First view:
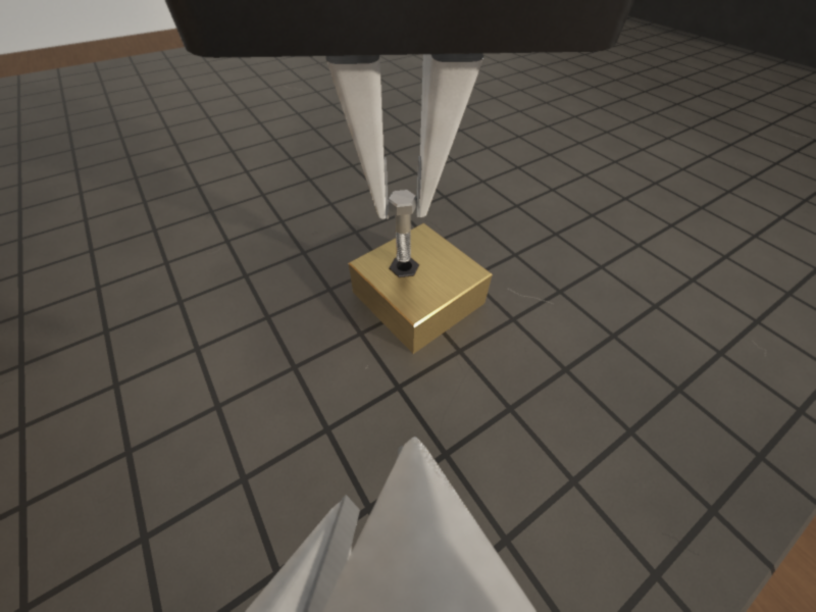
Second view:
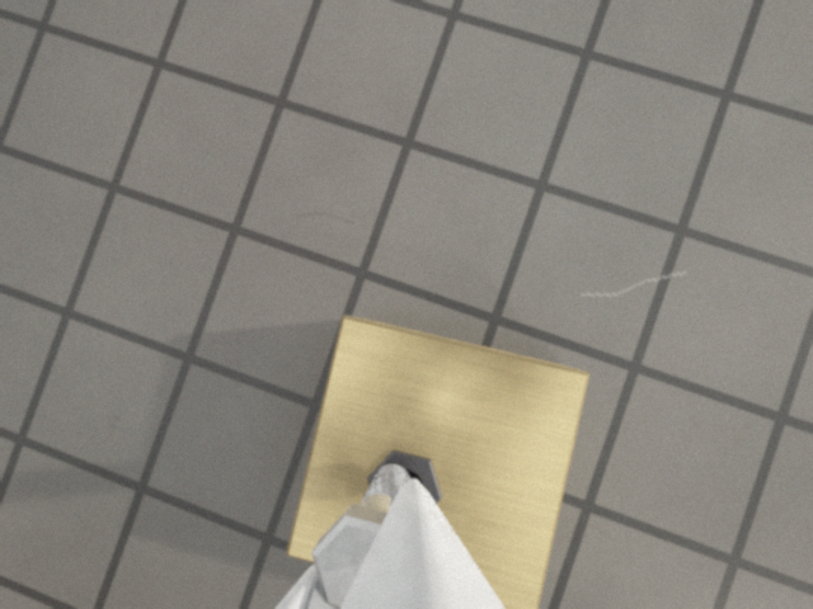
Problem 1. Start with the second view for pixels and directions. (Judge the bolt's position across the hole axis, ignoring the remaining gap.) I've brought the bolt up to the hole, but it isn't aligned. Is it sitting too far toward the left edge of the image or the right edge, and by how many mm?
The left edge, 3 mm
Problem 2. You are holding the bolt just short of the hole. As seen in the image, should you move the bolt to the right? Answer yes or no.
Yes
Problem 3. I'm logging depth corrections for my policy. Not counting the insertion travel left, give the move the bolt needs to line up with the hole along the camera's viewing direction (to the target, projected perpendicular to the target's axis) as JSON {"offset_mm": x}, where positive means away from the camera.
{"offset_mm": 2}
